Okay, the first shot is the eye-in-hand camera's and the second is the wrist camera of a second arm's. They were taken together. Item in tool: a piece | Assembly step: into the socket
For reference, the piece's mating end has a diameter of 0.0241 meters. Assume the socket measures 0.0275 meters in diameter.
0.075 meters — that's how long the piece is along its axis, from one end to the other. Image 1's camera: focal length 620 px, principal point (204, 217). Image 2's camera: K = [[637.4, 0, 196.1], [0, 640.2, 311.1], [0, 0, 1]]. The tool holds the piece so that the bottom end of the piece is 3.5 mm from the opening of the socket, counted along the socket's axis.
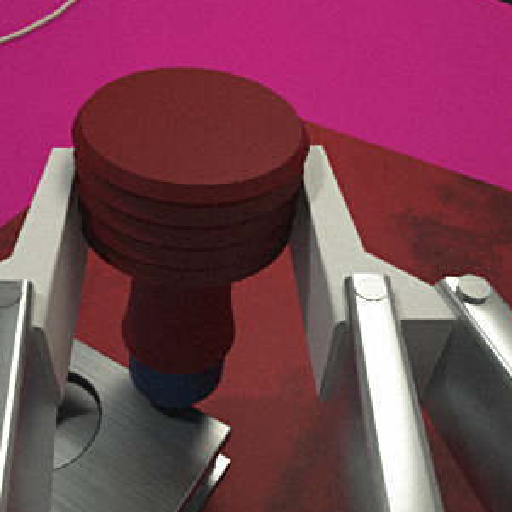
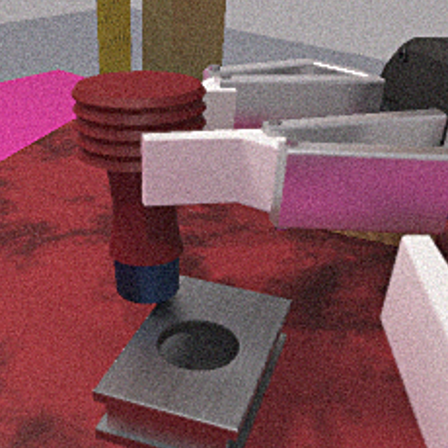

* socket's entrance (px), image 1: (43, 418)
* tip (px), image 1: (176, 368)
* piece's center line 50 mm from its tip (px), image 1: (185, 222)
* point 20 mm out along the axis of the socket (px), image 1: (28, 371)
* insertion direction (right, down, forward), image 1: [-0.01, 0.75, 0.67]
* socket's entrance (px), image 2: (198, 344)
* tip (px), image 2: (148, 288)
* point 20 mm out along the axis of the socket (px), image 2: (201, 295)
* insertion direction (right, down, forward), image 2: [-0.04, 0.82, 0.57]
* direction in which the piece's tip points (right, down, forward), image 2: [0.00, 0.85, 0.52]
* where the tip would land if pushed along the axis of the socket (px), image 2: (148, 296)
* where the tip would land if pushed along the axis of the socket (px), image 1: (176, 376)
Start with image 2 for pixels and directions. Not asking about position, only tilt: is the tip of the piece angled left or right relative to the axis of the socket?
right
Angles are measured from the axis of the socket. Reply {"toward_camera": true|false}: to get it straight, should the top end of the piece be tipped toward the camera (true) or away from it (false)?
{"toward_camera": true}
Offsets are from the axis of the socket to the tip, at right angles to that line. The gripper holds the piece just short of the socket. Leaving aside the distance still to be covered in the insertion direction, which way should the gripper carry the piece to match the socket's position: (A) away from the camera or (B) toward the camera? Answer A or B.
B
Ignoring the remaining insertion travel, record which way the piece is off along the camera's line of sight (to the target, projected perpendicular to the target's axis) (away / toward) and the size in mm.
Away, 29 mm
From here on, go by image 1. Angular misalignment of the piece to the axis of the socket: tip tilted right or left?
left
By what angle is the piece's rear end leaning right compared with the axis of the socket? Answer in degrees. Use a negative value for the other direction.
4
